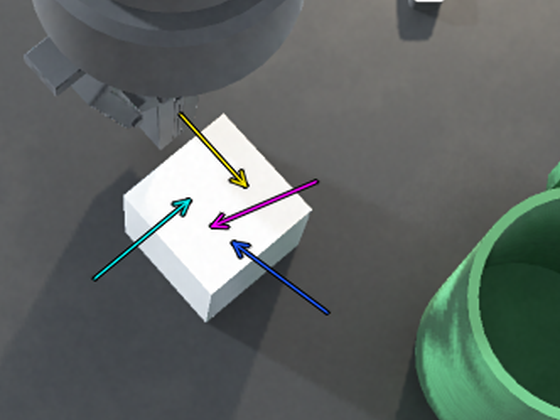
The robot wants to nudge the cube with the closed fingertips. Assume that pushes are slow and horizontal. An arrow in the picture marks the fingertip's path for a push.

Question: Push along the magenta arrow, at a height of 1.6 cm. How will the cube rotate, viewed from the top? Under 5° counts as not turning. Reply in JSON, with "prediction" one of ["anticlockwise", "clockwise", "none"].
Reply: {"prediction": "none"}

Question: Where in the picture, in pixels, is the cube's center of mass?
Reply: [214, 221]

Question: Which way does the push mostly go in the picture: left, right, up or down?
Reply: left

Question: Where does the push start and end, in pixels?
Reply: From [316, 181] to [212, 226]
